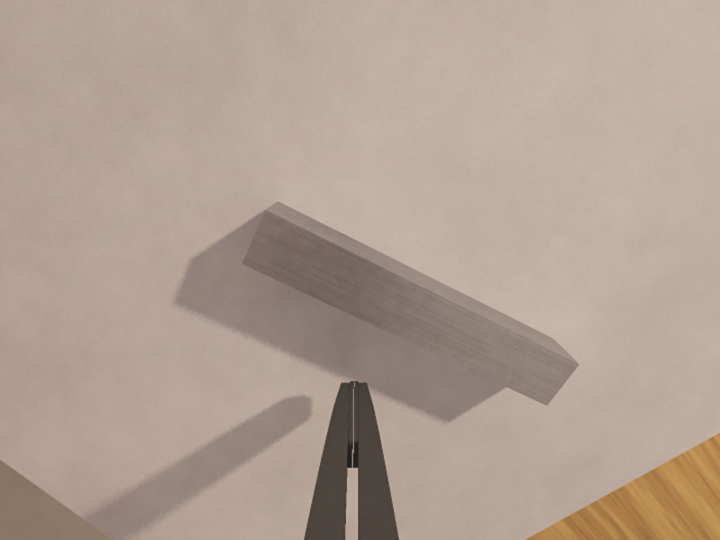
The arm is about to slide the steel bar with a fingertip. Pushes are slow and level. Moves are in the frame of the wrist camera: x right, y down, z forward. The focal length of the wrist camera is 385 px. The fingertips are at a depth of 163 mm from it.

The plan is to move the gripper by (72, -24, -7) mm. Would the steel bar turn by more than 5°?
Yes

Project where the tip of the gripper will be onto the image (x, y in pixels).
(530, 339)

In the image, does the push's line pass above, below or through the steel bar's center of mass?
Below it

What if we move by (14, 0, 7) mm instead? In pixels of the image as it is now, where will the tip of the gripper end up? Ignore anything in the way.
(386, 387)

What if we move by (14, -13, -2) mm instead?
(386, 362)
